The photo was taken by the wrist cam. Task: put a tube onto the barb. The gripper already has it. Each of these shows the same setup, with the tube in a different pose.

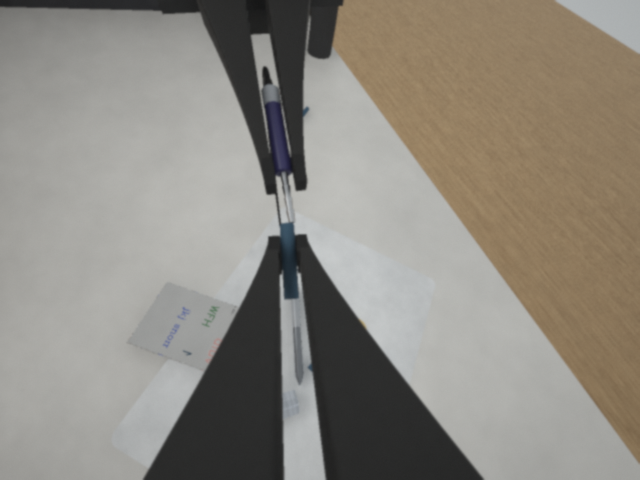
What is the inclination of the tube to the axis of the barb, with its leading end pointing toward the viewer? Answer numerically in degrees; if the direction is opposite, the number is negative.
1

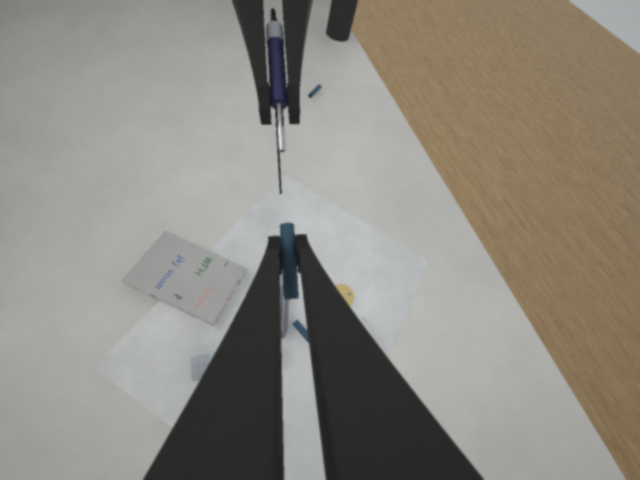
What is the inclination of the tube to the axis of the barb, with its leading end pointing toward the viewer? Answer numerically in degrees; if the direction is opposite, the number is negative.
0

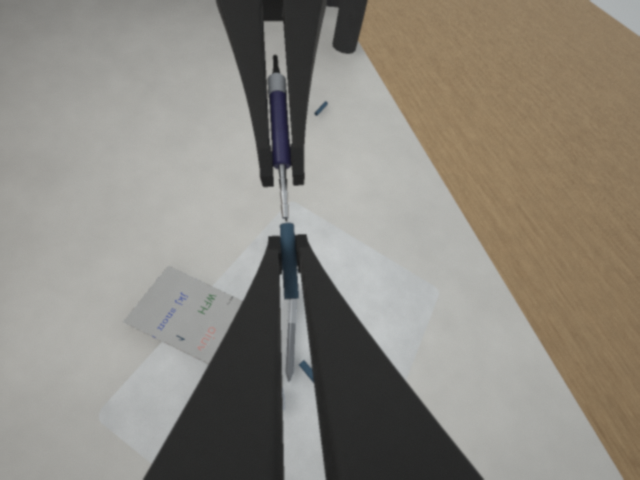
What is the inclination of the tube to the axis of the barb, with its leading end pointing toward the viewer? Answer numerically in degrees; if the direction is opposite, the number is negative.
0

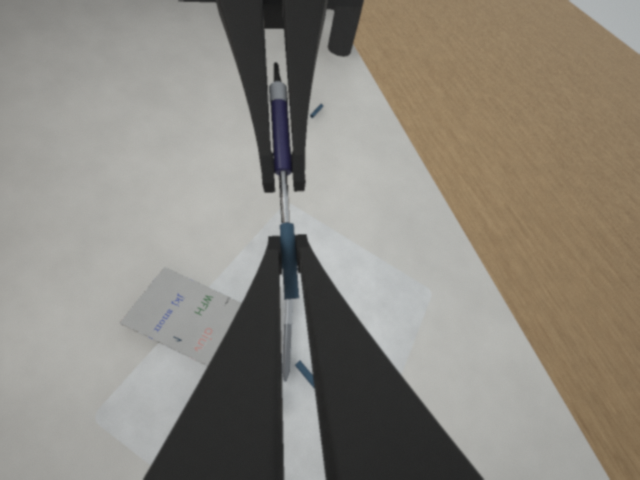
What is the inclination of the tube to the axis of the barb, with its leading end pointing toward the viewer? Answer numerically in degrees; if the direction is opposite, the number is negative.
0

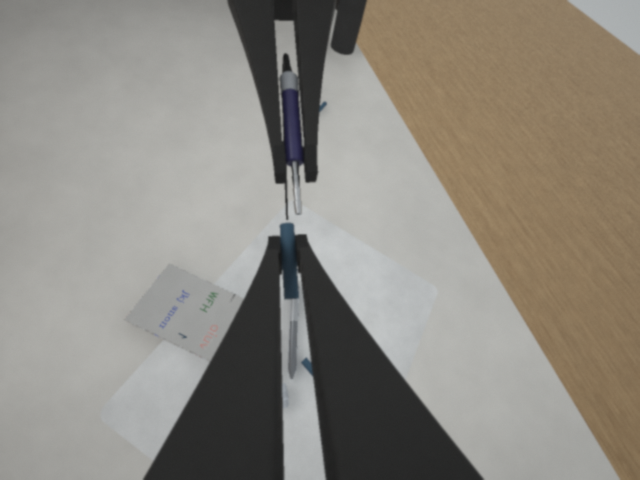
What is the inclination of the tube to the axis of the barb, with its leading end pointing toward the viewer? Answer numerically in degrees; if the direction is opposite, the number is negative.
0

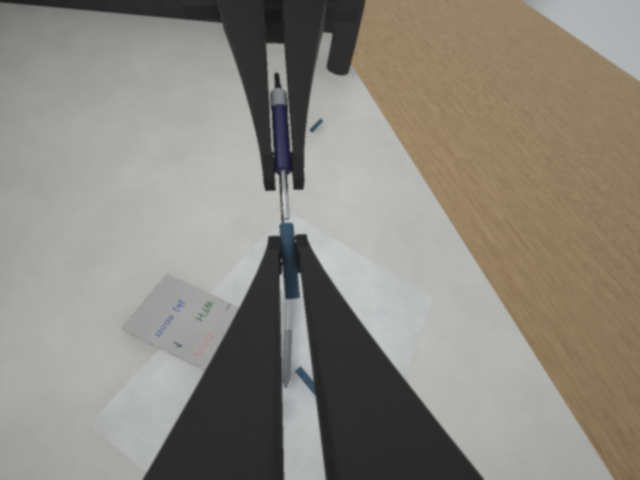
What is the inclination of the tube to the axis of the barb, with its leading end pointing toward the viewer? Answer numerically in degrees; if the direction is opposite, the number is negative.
1

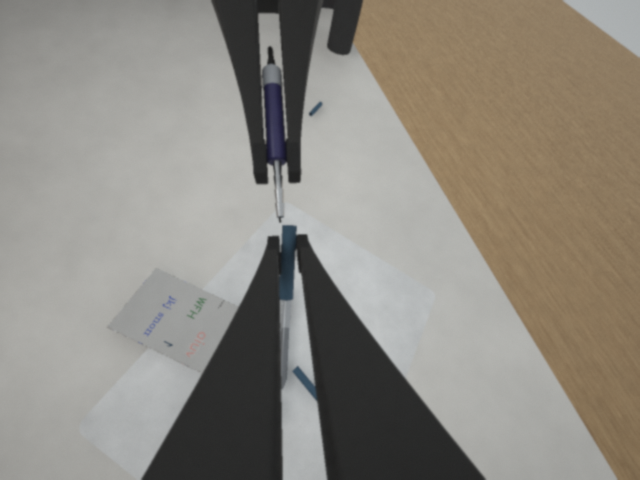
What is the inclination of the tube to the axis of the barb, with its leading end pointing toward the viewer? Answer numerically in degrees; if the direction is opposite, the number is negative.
17

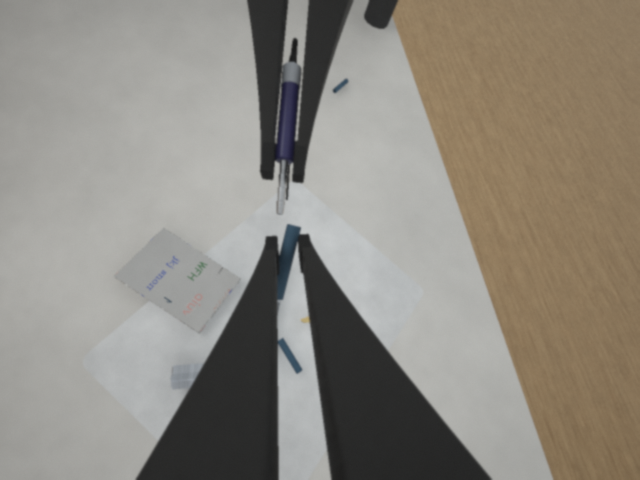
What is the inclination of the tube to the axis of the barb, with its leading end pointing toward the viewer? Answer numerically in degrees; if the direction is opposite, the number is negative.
8
